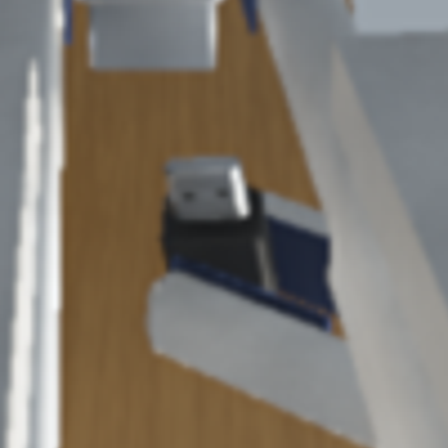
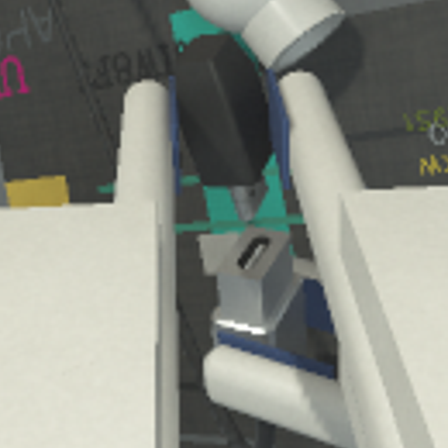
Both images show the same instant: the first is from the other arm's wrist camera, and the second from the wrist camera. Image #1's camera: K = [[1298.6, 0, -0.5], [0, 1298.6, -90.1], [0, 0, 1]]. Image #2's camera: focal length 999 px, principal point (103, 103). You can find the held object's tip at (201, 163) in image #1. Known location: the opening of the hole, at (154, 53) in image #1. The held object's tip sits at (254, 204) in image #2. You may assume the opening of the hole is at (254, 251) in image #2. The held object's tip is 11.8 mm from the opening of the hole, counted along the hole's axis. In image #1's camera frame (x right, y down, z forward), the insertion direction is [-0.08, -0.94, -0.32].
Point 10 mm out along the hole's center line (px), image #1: (158, 135)
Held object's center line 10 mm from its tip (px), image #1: (215, 233)
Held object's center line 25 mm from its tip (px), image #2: (204, 52)
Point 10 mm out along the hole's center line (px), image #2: (249, 195)
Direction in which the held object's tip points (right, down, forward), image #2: [0.33, 0.84, 0.43]
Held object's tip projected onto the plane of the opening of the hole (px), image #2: (259, 272)
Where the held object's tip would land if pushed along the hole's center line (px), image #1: (198, 65)

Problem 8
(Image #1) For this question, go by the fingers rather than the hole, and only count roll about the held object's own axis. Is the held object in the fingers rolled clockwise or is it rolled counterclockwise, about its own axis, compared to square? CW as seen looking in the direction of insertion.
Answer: Clockwise

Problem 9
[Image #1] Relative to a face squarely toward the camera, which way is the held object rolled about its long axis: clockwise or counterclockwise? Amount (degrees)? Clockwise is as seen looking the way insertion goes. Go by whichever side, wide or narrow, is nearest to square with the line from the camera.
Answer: Counterclockwise, 9°

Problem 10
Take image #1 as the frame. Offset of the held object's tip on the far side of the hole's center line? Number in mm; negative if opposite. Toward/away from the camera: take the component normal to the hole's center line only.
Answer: -3.0

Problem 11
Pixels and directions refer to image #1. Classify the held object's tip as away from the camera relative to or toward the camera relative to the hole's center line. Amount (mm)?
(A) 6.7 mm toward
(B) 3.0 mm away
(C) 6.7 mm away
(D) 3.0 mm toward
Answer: D

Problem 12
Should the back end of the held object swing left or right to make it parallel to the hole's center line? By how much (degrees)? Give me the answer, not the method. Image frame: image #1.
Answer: Left, 7°

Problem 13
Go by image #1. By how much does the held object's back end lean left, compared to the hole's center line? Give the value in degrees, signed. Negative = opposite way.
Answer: -7

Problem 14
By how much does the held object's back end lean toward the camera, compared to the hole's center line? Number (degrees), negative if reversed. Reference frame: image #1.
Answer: -9

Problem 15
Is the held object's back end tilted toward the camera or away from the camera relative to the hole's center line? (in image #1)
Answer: Away
